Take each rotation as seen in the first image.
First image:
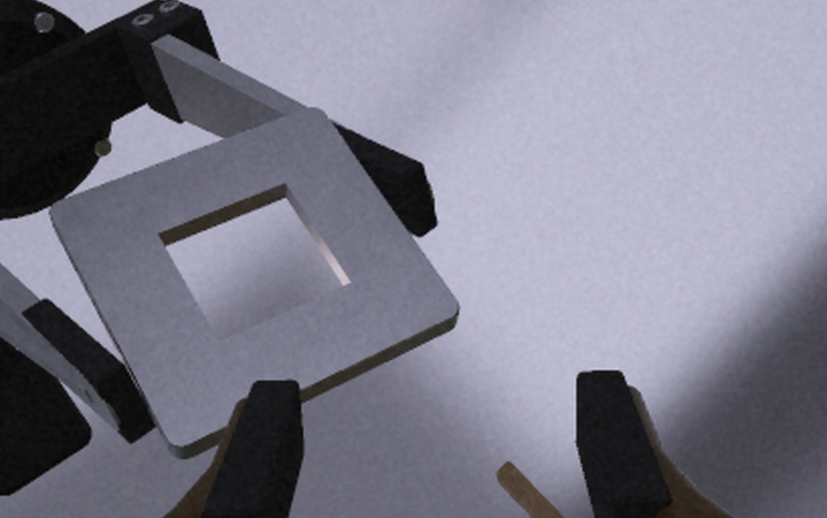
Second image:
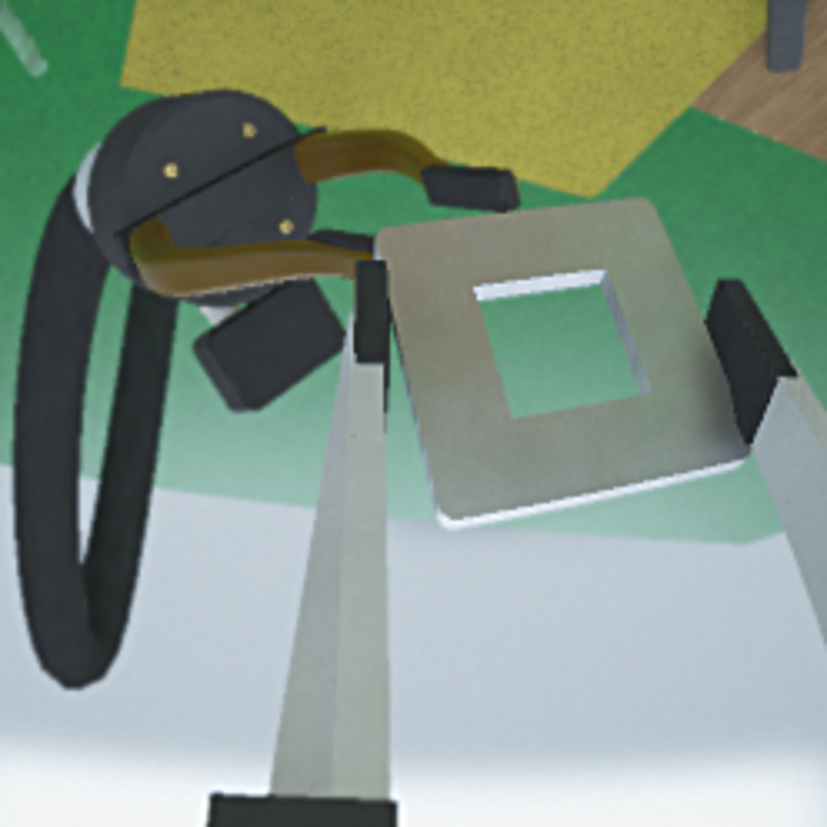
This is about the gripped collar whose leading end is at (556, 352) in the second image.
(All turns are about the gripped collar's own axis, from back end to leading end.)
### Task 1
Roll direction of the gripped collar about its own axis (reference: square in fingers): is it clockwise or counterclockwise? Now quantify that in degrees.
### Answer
12° clockwise
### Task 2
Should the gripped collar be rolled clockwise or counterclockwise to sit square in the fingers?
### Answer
counterclockwise
